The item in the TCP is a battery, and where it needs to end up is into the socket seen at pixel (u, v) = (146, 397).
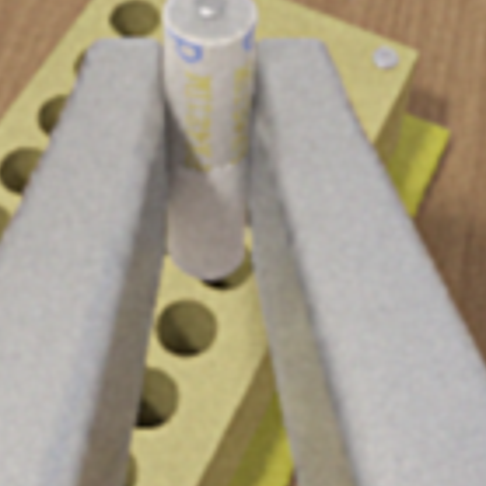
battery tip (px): [206, 249]
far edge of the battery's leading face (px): [204, 219]
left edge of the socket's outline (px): [113, 399]
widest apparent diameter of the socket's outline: 67 px
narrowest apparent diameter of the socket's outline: 64 px
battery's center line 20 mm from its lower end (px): [208, 152]
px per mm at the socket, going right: 5.8
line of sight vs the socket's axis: 21.9°
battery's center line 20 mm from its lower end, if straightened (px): [207, 171]
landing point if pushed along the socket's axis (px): [205, 401]

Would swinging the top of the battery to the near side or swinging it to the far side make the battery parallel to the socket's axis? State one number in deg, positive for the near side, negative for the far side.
+8.4

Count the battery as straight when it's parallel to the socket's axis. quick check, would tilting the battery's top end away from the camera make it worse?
yes

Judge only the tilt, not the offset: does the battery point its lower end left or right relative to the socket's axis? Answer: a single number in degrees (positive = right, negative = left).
-0.7
